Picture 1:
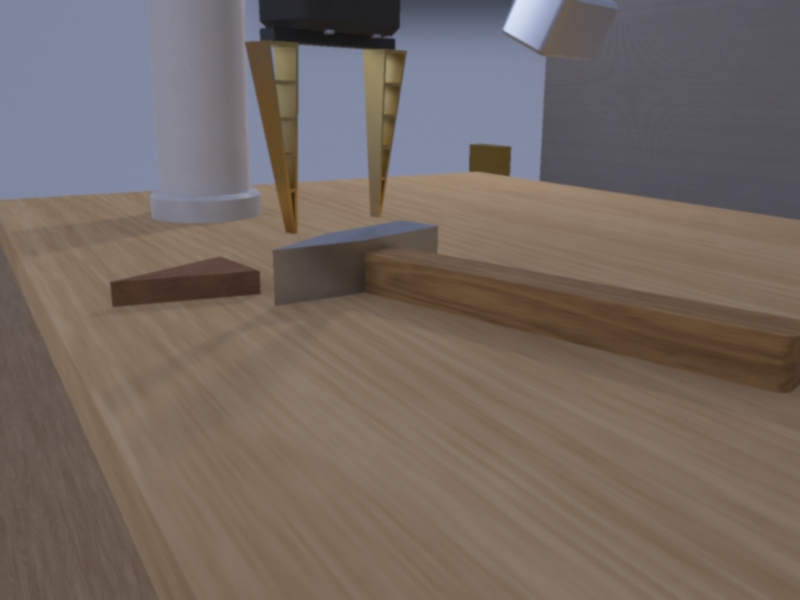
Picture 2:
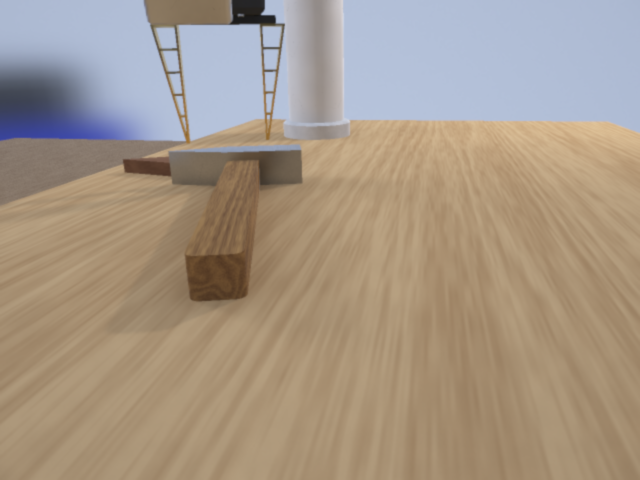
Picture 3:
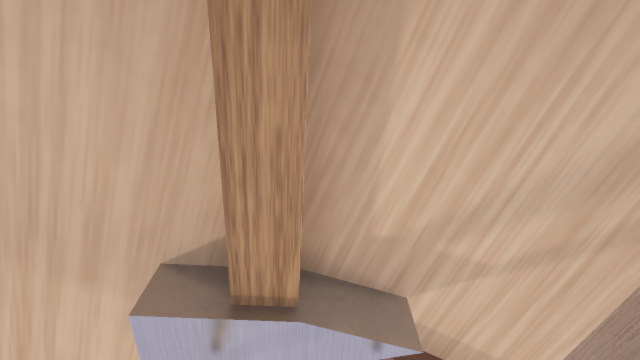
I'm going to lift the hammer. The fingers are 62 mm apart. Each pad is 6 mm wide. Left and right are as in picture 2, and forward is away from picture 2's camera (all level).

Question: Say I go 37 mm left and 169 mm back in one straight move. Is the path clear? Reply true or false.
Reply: true
